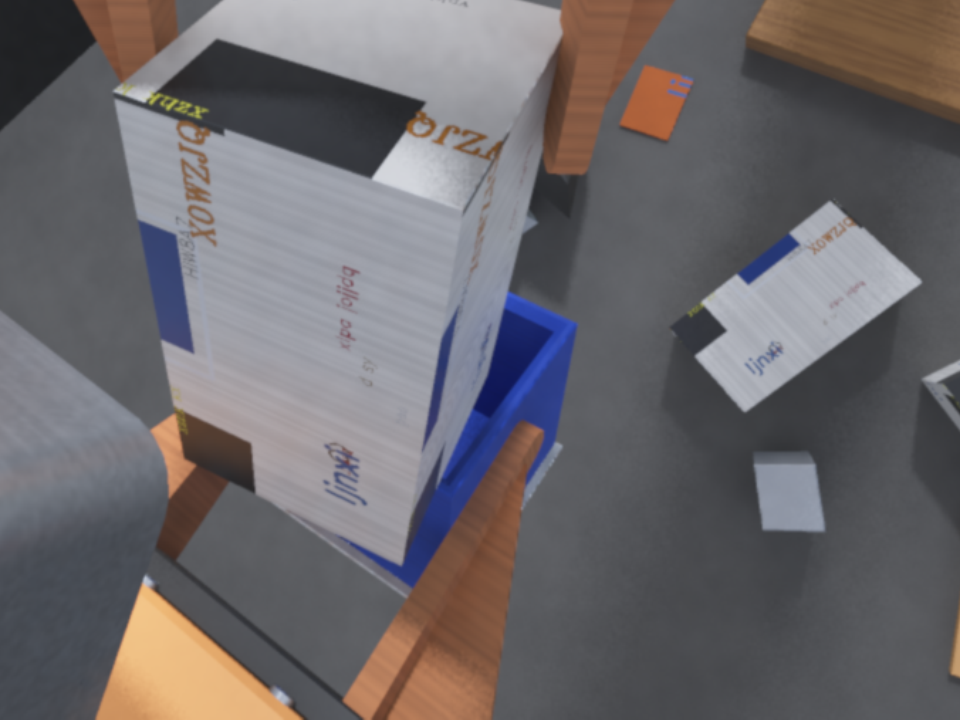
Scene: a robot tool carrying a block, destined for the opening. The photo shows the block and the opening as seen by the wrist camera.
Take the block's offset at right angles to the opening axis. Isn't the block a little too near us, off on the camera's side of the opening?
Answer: Yes
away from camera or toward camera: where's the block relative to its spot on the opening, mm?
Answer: toward camera, 20.2 mm
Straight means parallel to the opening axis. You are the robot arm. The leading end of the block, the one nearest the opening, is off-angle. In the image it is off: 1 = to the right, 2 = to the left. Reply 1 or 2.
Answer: 2
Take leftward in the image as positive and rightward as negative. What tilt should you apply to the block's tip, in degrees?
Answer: -4°
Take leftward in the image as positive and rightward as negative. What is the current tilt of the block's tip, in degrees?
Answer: 4°
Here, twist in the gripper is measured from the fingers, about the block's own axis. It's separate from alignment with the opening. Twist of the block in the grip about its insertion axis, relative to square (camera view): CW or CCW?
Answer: CW
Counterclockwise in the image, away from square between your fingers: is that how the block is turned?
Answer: No
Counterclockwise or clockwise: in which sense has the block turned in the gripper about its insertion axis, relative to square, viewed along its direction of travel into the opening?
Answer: Clockwise
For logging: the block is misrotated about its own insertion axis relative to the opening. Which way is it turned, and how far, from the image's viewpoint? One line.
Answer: counterclockwise 11 degrees
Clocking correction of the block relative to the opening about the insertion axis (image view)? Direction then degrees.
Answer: CW 11 deg
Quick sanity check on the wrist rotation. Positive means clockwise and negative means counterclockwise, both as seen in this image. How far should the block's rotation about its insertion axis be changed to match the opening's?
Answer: 11°
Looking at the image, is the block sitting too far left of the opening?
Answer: Yes
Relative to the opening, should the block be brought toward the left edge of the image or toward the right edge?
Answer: It should be brought toward the right edge.
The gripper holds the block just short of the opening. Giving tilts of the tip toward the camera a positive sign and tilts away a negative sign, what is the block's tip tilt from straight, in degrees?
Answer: -3°
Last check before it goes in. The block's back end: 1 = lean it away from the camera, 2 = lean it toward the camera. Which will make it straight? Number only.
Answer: 1
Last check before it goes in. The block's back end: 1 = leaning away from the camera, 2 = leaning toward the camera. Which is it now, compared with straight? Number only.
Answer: 2
